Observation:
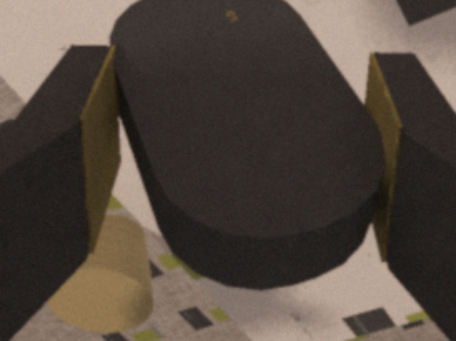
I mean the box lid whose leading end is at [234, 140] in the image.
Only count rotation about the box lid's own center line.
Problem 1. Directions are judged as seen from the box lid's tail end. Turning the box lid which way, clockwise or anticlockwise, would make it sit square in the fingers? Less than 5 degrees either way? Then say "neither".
Clockwise

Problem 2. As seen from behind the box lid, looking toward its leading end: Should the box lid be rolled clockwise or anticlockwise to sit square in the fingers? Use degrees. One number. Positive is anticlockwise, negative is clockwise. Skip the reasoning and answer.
-22

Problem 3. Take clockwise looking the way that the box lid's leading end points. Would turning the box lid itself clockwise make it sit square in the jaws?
Yes

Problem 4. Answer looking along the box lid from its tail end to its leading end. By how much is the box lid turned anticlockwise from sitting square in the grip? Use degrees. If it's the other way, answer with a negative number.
+22
